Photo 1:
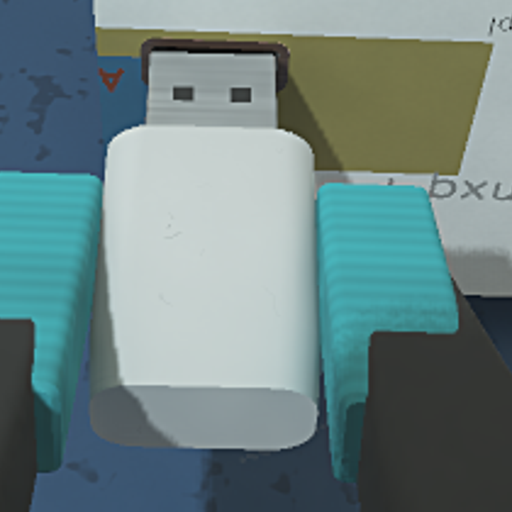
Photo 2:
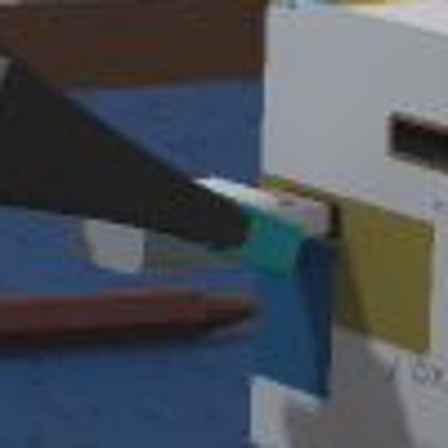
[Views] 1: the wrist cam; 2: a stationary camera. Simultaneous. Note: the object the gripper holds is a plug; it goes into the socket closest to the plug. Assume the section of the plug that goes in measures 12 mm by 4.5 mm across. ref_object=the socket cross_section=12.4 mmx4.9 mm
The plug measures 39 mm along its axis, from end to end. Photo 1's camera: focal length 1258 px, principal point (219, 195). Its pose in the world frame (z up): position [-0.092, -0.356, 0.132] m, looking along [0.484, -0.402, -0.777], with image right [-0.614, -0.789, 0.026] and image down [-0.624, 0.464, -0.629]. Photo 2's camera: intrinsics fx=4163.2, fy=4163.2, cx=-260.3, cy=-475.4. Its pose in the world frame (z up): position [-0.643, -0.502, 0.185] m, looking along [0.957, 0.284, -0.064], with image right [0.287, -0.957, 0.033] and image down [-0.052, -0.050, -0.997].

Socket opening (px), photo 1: (214, 65)
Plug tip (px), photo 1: (212, 68)
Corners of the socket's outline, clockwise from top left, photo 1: (151, 45), (279, 50), (276, 85), (152, 80)
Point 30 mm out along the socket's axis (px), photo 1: (204, 322)
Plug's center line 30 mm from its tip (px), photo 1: (205, 325)
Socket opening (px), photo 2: (310, 216)
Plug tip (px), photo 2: (303, 211)
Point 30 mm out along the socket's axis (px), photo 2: (156, 236)
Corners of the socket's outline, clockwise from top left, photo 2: (283, 191), (338, 208), (337, 241), (282, 223)
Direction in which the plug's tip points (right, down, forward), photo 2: [0.82, 0.01, 0.57]
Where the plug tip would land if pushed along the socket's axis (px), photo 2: (309, 210)
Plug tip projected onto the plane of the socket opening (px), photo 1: (212, 59)
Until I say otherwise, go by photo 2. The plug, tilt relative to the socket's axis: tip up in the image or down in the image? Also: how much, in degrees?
Down, 1°
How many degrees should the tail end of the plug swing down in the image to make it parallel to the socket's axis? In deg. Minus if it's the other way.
1
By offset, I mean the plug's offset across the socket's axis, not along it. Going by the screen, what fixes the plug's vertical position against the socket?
Bring it lower
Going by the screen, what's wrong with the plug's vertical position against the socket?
It's high
